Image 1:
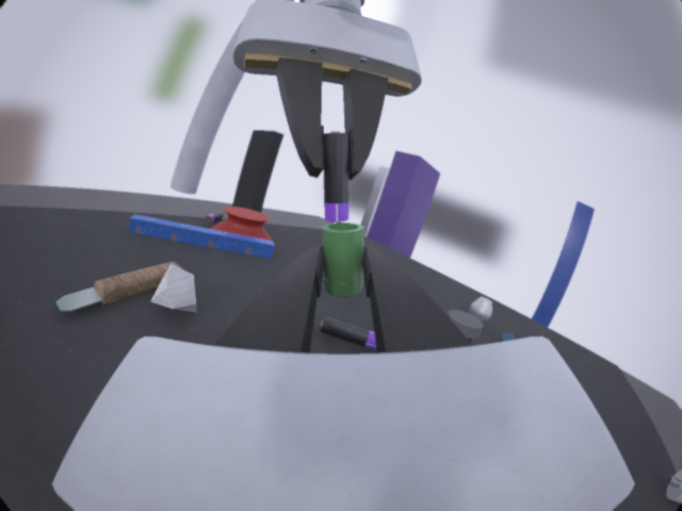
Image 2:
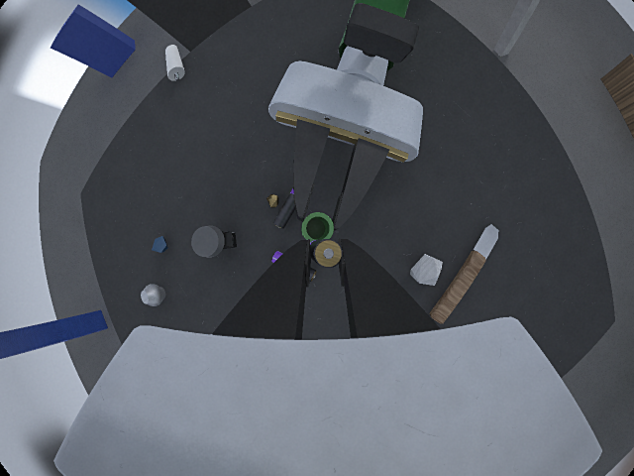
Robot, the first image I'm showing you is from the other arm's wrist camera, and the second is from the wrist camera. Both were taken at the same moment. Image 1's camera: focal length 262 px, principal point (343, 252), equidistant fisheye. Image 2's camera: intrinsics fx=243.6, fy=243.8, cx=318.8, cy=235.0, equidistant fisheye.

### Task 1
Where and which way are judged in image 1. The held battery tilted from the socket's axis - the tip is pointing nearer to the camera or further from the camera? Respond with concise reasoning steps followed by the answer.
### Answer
If it were straight, the held battery would be seen about 78° from end-on
It's seen about 76° from end-on
Its back end leans 78 - 76 = 2° nearer to the camera, so its tip points further from the camera
So: Further

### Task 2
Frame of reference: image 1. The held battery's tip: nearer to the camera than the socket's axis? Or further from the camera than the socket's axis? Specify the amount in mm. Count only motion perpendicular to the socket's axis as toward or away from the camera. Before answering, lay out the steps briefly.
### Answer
Tip at (336, 219), socket at (343, 226)
Gap along the axis ≈ 0.9 mm
Pushed straight in, it lands at (336, 221)
Its miss has a component of 5.7 px further from the camera
Scale that way ≈ 0.39 px/mm
Offset = 5.7 / 0.39 = 14.6 mm
So: Further, 14.6 mm
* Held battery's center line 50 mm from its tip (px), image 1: (335, 133)
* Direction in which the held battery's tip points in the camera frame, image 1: [0.01, 0.93, 0.37]
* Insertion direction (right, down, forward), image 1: [0.00, 0.95, 0.33]
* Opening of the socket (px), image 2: (317, 228)
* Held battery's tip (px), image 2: (317, 250)
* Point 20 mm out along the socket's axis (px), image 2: (320, 227)
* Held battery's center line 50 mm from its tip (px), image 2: (328, 253)
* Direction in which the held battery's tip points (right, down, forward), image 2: [-0.11, 0.03, 0.99]
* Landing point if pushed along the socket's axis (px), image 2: (317, 250)
